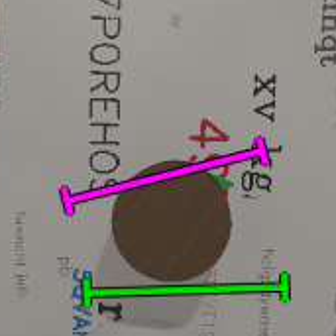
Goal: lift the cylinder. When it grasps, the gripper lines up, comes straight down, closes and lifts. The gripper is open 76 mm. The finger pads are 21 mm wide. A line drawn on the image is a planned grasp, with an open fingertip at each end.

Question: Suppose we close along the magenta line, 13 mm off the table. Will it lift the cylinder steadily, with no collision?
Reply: Yes
